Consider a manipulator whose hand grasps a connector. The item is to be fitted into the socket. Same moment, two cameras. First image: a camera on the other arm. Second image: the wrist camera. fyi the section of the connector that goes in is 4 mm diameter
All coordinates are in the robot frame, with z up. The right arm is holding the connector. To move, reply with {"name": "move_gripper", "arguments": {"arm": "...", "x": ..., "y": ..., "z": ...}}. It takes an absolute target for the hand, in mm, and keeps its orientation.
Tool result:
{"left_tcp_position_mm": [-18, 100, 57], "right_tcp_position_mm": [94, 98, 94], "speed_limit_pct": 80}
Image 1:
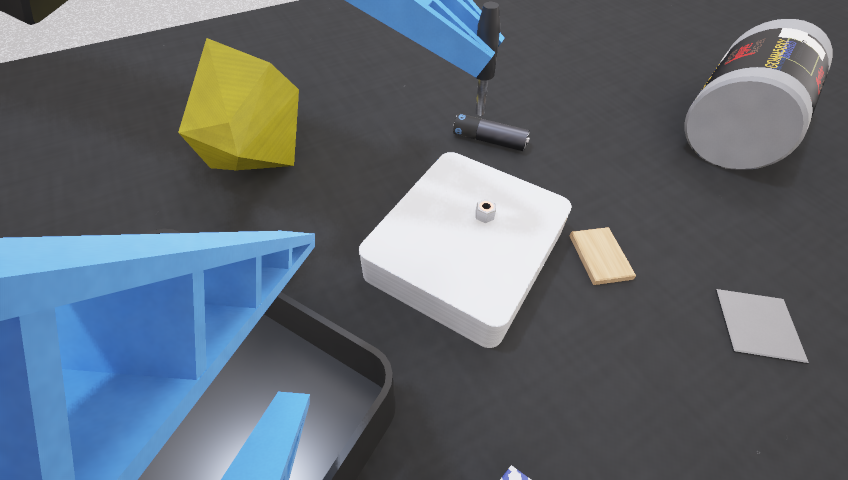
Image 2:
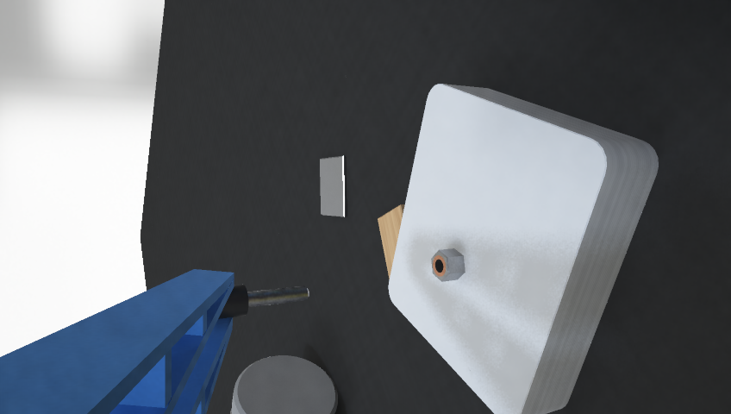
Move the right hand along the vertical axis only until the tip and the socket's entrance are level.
{"name": "move_gripper", "arguments": {"arm": "right", "x": 94, "y": 98, "z": 41}}

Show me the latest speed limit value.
80%
